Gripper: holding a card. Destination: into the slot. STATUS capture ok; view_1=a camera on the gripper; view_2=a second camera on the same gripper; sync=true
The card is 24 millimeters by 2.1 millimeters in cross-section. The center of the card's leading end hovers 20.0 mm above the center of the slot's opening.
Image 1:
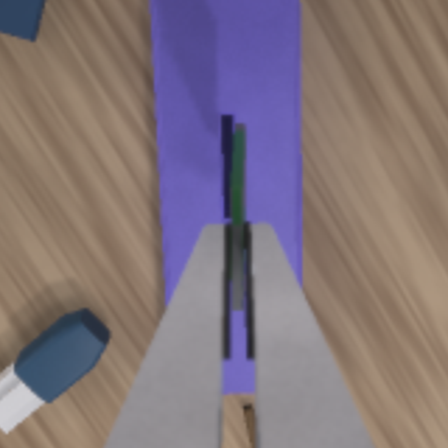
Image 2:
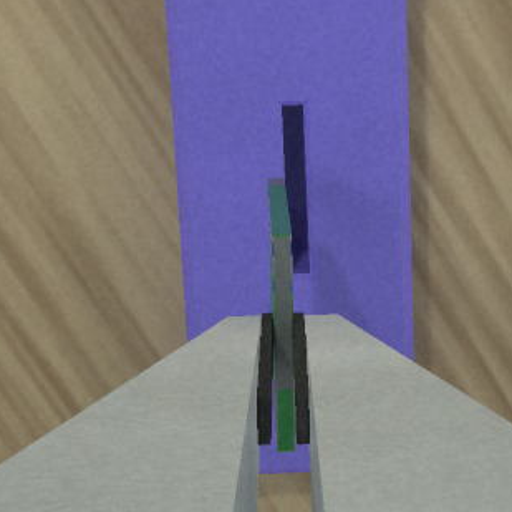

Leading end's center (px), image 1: x=240, y=177
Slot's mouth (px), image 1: x=228, y=168
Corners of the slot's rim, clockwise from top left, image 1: x=220, y=115, x=233, y=115, x=236, y=219, x=223, y=219
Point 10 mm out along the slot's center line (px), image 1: x=228, y=181
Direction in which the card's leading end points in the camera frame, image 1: [0.01, -0.35, 0.94]
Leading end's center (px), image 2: x=277, y=270
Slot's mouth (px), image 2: x=296, y=192
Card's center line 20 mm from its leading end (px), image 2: x=281, y=313
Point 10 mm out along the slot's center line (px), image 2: x=297, y=214
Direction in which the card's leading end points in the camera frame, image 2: [-0.02, -0.16, 0.99]
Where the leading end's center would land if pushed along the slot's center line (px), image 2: x=276, y=220
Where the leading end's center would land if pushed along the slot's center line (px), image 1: x=241, y=150

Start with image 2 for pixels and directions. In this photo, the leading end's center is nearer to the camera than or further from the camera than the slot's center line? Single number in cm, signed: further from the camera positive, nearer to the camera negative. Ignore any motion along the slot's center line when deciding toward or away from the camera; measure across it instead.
+0.4

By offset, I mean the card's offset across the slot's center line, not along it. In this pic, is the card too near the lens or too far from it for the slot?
Too far

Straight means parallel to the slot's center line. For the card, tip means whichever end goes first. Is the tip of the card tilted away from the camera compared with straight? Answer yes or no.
yes

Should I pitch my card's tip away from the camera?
No.

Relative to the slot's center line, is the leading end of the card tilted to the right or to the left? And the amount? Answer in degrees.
1 deg left

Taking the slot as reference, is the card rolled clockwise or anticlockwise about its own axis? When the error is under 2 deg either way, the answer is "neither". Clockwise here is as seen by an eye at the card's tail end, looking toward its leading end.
neither

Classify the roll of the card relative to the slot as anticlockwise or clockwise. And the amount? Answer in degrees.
1 deg clockwise

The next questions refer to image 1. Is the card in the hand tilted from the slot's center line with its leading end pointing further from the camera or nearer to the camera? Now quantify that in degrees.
6 deg nearer
